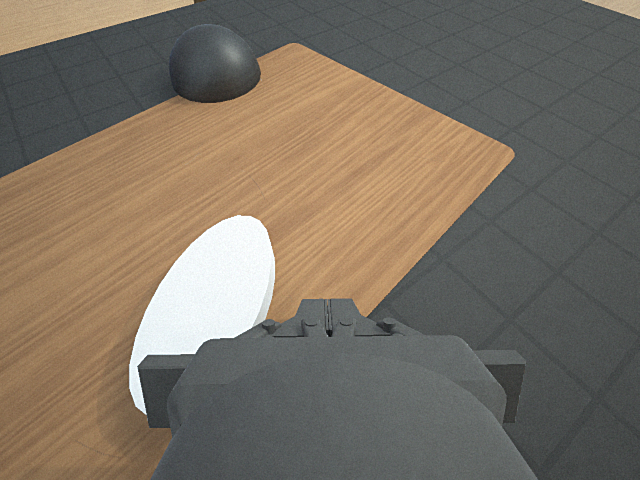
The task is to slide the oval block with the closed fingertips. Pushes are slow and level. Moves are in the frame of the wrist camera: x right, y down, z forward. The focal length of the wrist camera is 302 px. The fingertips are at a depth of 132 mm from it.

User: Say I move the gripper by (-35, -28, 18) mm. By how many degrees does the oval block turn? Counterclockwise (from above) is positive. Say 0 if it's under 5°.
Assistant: 28

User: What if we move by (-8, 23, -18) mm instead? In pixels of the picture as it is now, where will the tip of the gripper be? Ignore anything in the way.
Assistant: (306, 379)
